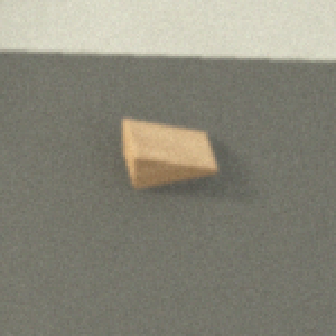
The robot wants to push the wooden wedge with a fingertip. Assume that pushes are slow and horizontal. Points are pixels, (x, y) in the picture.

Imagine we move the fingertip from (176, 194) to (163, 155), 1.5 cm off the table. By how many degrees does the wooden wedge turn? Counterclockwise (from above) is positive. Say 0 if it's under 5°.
0
